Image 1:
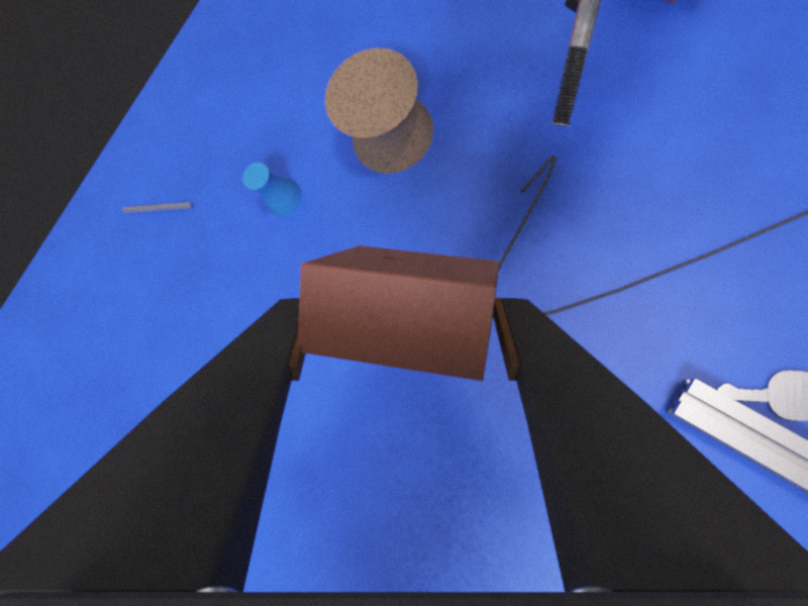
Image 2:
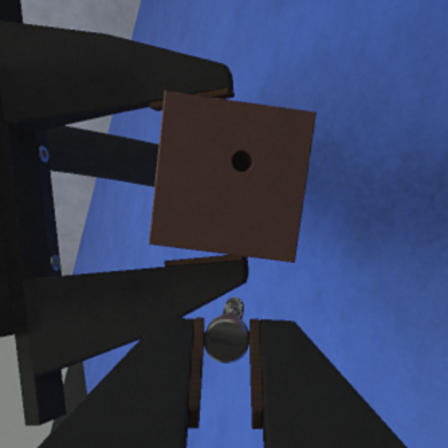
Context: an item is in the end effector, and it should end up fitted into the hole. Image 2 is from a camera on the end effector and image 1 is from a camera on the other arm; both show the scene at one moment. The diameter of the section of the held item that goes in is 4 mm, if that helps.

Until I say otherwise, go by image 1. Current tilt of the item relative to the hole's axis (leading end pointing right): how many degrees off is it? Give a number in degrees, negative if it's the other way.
-5

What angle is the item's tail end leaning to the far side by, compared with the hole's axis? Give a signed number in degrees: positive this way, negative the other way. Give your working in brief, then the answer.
If it were straight, the item would be seen about 98° from end-on
It's seen about 94° from end-on
Its tail end leans 98 - 94 = 4° to the near side, so its leading end points to the far side
Answer: -4

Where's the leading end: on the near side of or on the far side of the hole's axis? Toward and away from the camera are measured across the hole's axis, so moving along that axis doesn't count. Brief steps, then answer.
Leading end at (560, 125), hole at (395, 258)
Gap along the axis ≈ 30.0 mm
Pushed straight in, it lands at (538, 273)
Its miss has a component of 0.7 px to the near side
Scale that way ≈ 0.65 px/mm
Offset = 0.7 / 0.65 = 1.1 mm
Answer: near side

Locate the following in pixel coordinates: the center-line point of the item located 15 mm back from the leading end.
(580, 42)

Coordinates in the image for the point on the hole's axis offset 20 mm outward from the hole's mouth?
(403, 165)

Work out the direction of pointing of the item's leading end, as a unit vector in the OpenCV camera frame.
[-0.15, 0.94, 0.31]

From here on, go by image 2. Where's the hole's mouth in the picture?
(242, 161)

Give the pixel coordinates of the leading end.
(234, 306)

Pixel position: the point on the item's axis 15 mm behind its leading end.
(230, 324)

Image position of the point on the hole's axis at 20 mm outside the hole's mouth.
(245, 154)

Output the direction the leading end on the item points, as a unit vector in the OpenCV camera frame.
[0.05, -0.25, 0.97]

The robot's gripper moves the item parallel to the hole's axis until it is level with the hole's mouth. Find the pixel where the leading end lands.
(230, 288)
